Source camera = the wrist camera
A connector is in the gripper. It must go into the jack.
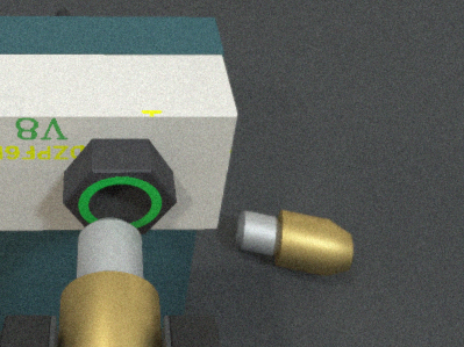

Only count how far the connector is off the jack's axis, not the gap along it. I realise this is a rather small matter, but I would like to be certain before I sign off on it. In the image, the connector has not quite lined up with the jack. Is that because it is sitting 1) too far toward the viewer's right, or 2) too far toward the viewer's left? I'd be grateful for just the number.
2
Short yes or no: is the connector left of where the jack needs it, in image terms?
Yes
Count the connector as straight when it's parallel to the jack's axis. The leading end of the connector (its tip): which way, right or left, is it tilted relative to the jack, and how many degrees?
Right, 2°
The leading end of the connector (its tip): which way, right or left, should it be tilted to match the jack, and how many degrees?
Left, 2°
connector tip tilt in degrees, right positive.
2
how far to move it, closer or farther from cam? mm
closer, 2.2 mm
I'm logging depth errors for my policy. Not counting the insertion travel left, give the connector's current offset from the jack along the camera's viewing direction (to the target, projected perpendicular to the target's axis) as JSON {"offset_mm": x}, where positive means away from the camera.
{"offset_mm": 2.2}
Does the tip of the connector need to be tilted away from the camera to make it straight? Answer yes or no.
no
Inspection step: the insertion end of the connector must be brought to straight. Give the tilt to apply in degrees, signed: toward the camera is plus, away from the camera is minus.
2°
